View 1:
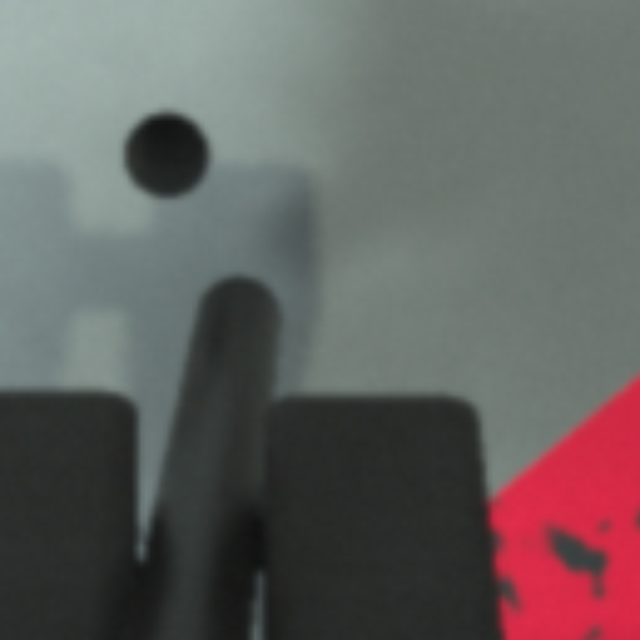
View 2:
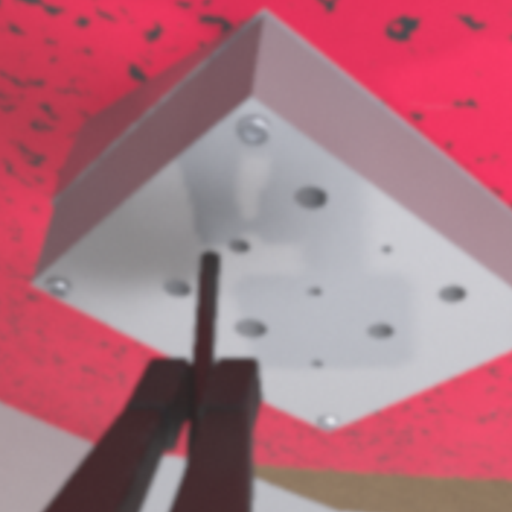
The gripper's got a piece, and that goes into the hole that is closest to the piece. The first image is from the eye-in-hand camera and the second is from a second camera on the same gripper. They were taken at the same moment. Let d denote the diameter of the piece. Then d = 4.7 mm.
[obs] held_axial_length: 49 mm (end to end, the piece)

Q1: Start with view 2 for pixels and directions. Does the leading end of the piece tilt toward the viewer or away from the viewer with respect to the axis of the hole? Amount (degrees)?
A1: Toward, 0.1°
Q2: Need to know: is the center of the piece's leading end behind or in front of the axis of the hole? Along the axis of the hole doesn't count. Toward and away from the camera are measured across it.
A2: In front
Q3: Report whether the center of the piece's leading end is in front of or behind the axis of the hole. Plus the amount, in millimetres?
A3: In front, 6 mm
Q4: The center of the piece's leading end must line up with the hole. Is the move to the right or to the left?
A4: Right
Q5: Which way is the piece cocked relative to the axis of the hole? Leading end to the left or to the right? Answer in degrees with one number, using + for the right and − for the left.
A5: -2.8
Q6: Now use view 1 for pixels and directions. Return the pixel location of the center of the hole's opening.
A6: [166, 155]
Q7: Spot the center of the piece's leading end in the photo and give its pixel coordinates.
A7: [239, 317]
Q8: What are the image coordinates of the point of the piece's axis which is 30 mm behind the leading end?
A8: [205, 529]
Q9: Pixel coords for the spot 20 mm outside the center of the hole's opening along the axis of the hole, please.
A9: [153, 250]
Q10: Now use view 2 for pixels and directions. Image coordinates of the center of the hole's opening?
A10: [238, 246]
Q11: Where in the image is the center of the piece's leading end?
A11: [210, 256]
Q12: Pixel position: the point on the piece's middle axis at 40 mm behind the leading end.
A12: [199, 423]
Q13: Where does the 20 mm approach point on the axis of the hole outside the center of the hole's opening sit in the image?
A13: [230, 319]
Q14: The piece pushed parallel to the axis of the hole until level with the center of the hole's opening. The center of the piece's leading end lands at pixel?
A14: [215, 227]
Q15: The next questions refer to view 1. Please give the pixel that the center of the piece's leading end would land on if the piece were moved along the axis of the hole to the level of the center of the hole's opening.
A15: [239, 274]
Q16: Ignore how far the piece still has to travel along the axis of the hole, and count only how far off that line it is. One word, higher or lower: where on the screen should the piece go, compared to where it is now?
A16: higher
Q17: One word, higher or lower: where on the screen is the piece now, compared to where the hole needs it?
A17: lower
